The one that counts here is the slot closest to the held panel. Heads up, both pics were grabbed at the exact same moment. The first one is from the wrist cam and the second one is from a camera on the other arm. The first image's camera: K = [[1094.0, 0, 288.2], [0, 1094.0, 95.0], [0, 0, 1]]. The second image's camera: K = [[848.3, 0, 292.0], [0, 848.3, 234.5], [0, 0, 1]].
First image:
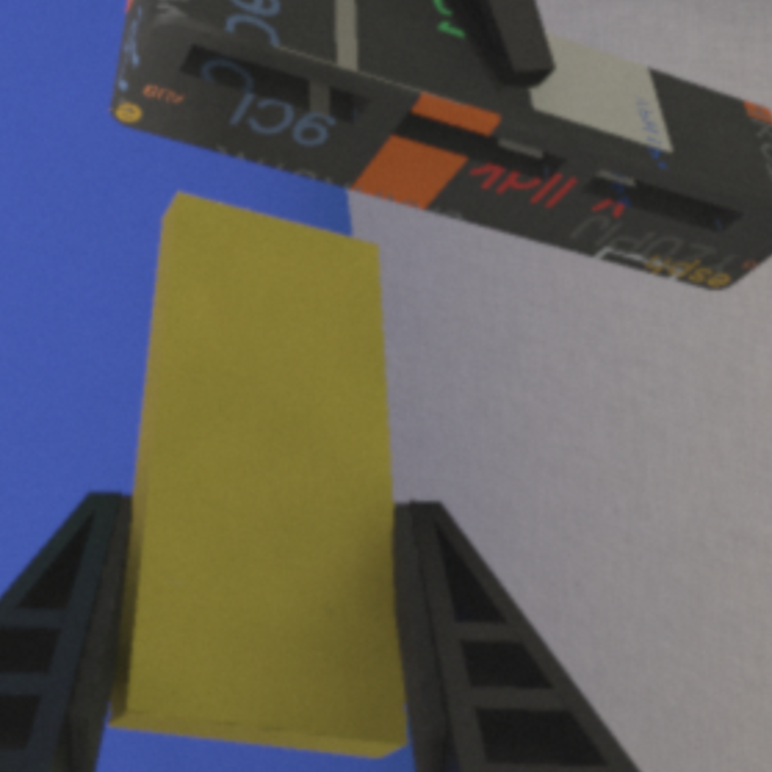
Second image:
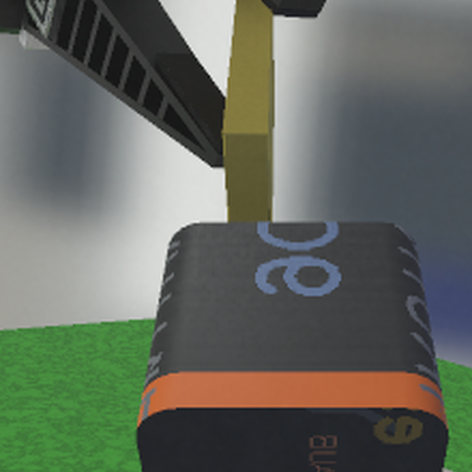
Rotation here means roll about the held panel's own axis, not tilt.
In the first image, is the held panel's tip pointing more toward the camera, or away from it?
Away
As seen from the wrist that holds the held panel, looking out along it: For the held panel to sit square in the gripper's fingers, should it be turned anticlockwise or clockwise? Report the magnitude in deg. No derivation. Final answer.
Anticlockwise, 21 deg
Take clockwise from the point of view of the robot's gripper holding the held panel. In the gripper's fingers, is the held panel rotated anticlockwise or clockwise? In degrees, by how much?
Clockwise, 21 deg
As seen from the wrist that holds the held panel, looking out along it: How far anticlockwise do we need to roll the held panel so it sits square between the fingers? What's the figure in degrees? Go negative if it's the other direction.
21
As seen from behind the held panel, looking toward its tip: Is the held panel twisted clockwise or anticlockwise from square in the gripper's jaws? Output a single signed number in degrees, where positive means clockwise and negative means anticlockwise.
21
